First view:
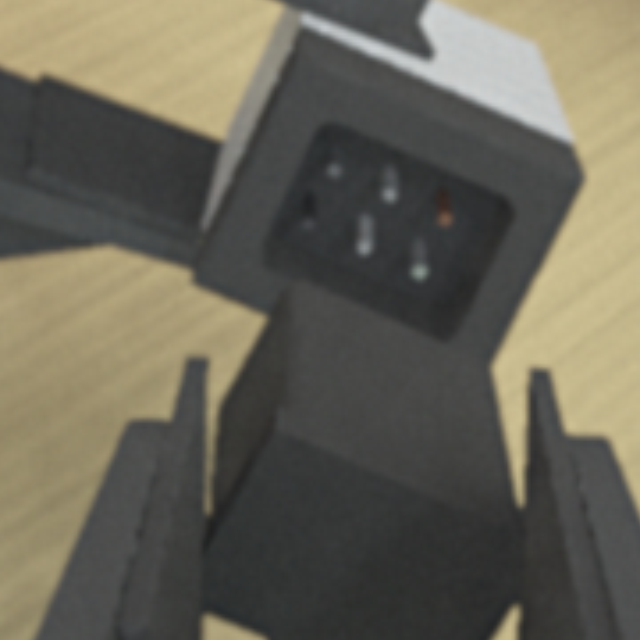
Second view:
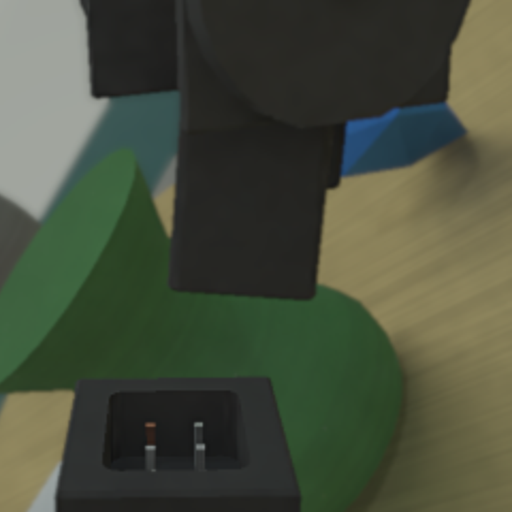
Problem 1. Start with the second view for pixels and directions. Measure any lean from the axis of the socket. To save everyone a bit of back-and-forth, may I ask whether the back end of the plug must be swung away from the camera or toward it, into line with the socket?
Toward
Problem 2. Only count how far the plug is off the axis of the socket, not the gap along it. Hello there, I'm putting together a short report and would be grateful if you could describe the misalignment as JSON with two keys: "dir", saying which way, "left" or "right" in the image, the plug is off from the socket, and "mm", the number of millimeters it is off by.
{"dir": "right", "mm": 5.2}
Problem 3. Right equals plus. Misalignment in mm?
5.2 mm
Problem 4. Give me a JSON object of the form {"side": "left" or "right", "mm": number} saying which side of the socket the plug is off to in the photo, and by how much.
{"side": "right", "mm": 5.2}
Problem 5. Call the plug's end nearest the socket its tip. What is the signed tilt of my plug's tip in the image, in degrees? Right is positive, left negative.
-4°
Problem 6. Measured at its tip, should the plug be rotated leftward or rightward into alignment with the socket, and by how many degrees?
Rightward, 4°
